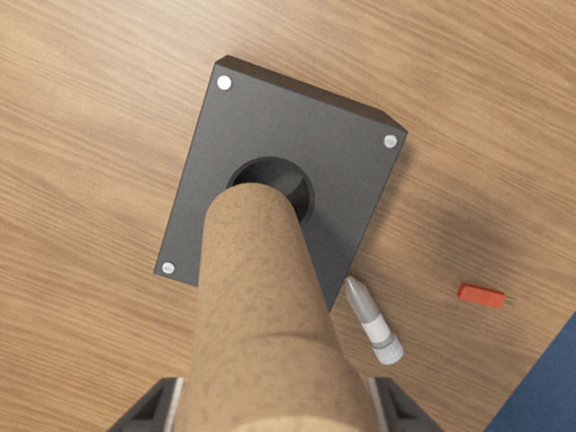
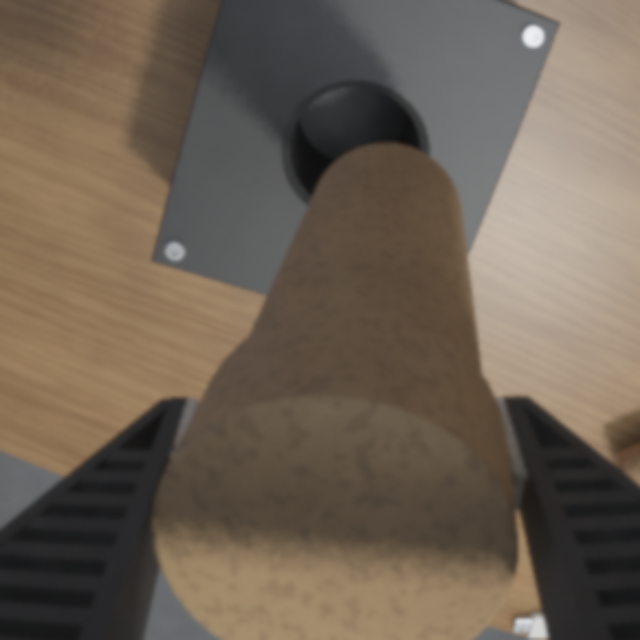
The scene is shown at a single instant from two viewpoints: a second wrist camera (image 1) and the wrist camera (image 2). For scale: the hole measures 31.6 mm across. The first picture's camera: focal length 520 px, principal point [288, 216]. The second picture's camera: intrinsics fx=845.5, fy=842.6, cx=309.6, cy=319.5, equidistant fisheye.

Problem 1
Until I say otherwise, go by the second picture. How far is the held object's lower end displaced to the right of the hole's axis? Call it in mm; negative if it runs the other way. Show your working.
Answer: Leading end at [386, 216], hole at [355, 153]
Gap along the axis ≈ 37.2 mm
Pushed straight in, it lands at [378, 166]
Its miss has a component of 21.4 px to the right
Scale that way ≈ 4.19 px/mm
Offset = 21.4 / 4.19 = 5.1 mm
Answer: 5.1
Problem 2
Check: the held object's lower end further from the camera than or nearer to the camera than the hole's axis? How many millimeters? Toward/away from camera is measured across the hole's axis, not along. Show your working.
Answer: The second picture: leading end at [386, 216], hole at [355, 153]
The first picture: leading end at [251, 227], hole at [269, 200]
Let g be the gap along the axis, d the offset away from the second picture's camera, and s the offset to the right in the second picture
s ≈ 5.1 mm
In the second picture it looks 13.0 mm out along the axis: 0.25 g + 0.97 d - 0.05 s = 13.0
In the first picture it looks 8.8 mm out along the axis: 0.32 g - 0.94 d + 0.14 s = 8.8
Solving: g = 37.2 mm, d = 4.1 mm
Answer: further, 4.1 mm
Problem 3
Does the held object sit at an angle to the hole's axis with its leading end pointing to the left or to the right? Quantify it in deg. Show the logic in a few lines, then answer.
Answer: Leading end at [386, 216]
50 mm back along its center line: [370, 320]
If it were straight, that would be at [403, 330]
The difference has a component of 31.7 px to the left
At about 6.97 px/mm, that's 31.7 / 6.97 = 4.5 mm
Its back end leans asin(4.5 / 50) = 5° that way, so its leading end points to the right
Answer: right, 5°
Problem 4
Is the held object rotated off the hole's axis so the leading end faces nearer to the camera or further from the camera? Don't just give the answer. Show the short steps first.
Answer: Leading end at [386, 216]
50 mm back along its center line: [370, 320]
If it were straight, that would be at [403, 330]
The difference has a component of 12.4 px nearer to the camera
At about 6.22 px/mm, that's 12.4 / 6.22 = 2.0 mm
Its back end leans asin(2.0 / 50) = 2° that way, so its leading end points further from the camera
Answer: further
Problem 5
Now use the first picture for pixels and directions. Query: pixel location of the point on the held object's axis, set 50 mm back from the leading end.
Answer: [260, 311]
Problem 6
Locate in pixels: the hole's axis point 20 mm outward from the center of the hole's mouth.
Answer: [268, 218]
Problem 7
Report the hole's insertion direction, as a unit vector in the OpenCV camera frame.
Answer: [-0.02, -0.35, 0.94]
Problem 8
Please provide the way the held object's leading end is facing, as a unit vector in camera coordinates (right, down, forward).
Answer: [-0.11, -0.37, 0.92]
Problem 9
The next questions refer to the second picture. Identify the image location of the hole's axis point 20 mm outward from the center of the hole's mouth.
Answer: [357, 176]
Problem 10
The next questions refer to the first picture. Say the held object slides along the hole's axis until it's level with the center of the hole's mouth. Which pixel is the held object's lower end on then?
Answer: [255, 192]
